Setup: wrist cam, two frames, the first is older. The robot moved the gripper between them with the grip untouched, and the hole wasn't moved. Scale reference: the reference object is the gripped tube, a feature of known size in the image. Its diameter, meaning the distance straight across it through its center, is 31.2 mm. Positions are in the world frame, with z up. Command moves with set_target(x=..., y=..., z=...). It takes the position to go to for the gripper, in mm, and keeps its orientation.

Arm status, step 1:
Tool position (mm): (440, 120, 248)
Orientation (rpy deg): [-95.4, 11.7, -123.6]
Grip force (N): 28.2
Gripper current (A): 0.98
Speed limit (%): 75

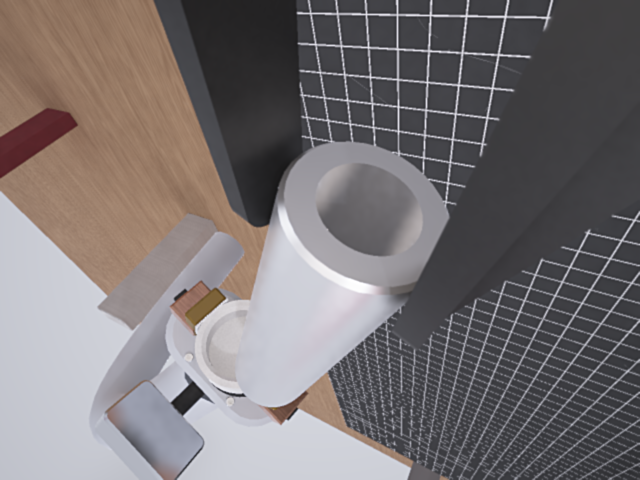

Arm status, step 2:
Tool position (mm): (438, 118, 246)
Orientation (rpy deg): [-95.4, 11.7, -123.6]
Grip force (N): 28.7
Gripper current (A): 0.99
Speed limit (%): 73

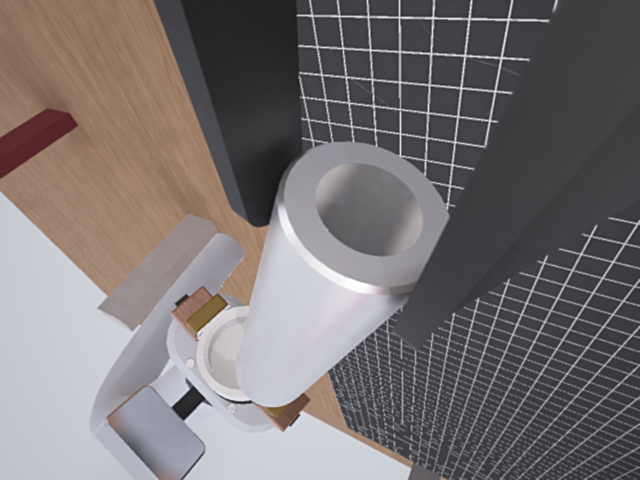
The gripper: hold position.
set_target(x=438, y=118, z=246)

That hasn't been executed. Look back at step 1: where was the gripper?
(440, 120, 248)
